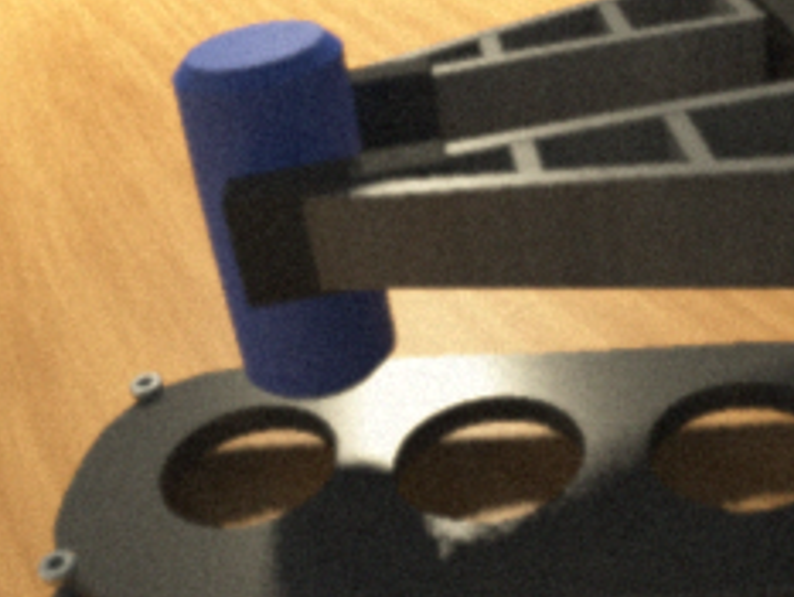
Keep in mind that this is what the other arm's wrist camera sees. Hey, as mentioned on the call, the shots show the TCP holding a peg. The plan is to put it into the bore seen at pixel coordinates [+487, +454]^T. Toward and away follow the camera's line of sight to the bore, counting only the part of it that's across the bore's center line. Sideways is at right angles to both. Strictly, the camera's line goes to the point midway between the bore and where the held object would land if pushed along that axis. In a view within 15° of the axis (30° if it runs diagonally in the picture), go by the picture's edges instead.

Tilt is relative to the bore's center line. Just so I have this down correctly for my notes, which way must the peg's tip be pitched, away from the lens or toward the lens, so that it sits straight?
Away

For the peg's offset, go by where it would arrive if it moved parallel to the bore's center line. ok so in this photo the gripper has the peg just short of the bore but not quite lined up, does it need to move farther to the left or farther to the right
farther to the right

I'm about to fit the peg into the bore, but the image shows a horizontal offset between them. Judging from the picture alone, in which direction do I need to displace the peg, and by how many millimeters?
Right, 17.8 mm.

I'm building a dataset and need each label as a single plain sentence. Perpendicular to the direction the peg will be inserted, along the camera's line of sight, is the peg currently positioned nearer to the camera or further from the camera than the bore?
It is positioned further from the camera.

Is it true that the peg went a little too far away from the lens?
Yes

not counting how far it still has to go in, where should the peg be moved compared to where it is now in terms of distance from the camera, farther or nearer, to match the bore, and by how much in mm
nearer, 11.6 mm
